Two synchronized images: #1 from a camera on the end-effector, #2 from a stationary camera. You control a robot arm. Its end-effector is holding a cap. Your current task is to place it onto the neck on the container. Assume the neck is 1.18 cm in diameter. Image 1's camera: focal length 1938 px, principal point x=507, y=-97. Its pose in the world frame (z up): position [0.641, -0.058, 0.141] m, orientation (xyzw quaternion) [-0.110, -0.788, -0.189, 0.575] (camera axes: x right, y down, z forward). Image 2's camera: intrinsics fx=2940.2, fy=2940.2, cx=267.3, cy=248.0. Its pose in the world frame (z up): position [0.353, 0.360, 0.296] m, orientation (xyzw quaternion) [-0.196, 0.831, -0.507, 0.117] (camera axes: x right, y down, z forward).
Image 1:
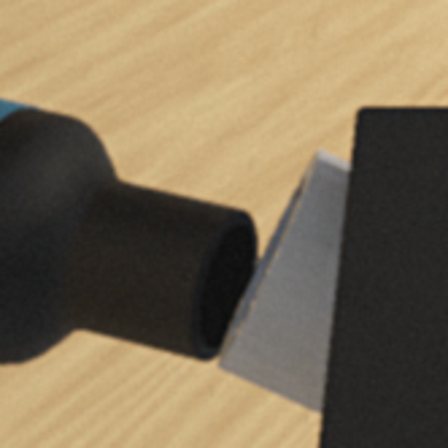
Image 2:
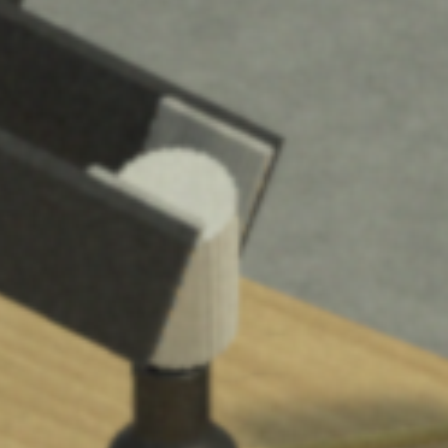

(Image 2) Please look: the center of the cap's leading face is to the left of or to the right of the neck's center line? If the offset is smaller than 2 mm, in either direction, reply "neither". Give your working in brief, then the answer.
Leading end at x=178, y=319, neck at x=171, y=358
Gap along the axis ≈ 3.9 mm
Pushed straight on, it lands at x=179, y=343
Its miss has a component of 8.1 px right
Scale that way ≈ 6.85 px/mm
Offset = 8.1 / 6.85 = 1.2 mm
=> neither

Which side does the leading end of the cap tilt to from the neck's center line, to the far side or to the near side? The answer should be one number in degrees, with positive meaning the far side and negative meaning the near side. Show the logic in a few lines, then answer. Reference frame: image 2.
If it were straight, the cap would be seen about 61° from end-on
It's seen about 35° from end-on
Its tail end leans 61 - 35 = 26° to the near side, so its leading end points to the far side
=> 26

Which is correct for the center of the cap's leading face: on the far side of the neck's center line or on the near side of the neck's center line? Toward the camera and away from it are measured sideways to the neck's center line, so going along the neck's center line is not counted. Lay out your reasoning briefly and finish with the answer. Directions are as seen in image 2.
Image 2: leading end at x=178, y=319, neck at x=171, y=358
Image 1: leading end at x=268, y=256, neck at x=227, y=286
Let g be the gap along the axis, d the offset away from image 2's camera, and s the offset to the right in image 2
s ≈ 1.2 mm
In image 2 it looks 5.6 mm out along the axis: 0.87 g + 0.49 d = 5.6
In image 1 it looks 2.4 mm out along the axis: 0.93 g - 0.33 d + 0.14 s = 2.4
Solving: g = 4.0 mm, d = 4.4 mm
=> Far side
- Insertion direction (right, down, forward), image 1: [-0.95, -0.17, 0.27]
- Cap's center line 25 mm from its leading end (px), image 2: x=174, y=215
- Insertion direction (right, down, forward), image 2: [0.00, 0.89, 0.46]
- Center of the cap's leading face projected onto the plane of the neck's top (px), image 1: x=220, y=244

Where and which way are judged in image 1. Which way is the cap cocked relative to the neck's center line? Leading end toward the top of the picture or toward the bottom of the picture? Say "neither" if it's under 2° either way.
Up
